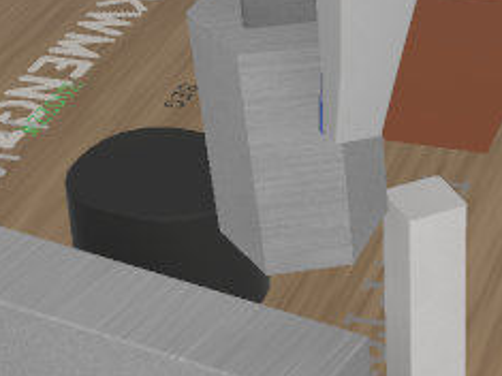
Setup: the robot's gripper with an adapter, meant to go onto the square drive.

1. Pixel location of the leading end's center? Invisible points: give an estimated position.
(304, 221)
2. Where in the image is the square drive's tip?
(424, 197)
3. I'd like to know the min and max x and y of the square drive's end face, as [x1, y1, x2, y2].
[380, 175, 468, 221]
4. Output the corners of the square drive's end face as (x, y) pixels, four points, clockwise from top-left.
(380, 190), (438, 175), (468, 204), (409, 221)
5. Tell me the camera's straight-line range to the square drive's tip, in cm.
33.7 cm
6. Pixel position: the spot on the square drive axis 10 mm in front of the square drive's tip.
(423, 153)
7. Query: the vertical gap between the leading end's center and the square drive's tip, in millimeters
2.6 mm
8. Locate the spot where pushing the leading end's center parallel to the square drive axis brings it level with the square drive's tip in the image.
(305, 233)
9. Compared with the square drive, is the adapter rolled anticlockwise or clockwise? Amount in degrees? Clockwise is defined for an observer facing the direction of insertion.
clockwise, 20 deg
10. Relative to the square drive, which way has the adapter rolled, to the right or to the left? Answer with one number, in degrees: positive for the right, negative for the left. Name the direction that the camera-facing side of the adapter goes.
-20
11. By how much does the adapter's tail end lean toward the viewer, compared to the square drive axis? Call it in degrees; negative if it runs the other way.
9
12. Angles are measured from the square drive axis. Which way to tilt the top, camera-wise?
Away from the camera.
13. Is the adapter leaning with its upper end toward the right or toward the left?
Its upper end is leaning toward the left.
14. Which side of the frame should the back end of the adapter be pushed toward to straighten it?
Right
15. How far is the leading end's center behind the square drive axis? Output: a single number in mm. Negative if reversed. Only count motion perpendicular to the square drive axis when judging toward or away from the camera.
-11.3
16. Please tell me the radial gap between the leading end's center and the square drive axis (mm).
25.6 mm
